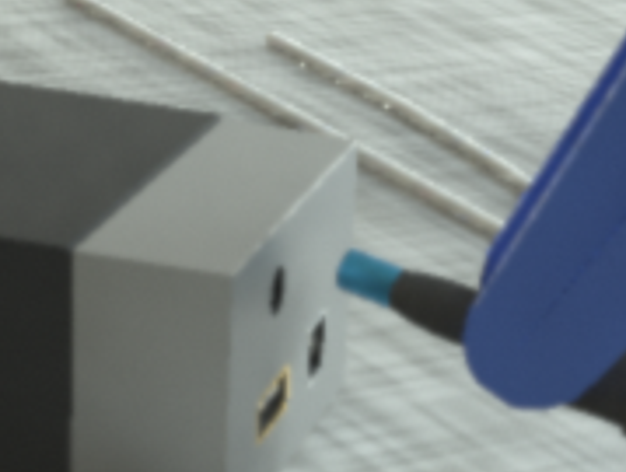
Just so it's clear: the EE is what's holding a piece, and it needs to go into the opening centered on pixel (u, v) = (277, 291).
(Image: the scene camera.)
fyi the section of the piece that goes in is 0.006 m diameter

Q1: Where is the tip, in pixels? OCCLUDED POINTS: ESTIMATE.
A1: (345, 268)
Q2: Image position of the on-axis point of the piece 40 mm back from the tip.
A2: (612, 376)
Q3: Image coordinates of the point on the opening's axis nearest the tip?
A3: (315, 297)
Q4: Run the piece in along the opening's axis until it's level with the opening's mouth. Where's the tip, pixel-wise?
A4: (309, 262)
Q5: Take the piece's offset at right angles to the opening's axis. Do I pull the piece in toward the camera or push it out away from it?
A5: Pull it in toward the camera, 14.6 mm.
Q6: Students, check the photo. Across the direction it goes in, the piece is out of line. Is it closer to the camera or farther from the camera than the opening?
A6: Farther
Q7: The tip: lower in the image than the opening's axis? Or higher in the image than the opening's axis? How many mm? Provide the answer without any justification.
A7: Higher, 4.4 mm
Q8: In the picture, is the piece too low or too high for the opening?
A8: It's too high in the picture.
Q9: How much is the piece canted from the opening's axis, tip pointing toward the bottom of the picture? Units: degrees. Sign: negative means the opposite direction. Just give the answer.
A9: -13
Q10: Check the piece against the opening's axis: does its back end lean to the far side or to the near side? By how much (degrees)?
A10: Near side, 7 deg
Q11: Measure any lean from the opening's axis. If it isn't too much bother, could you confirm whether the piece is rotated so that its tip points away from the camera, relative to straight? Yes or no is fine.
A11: Yes
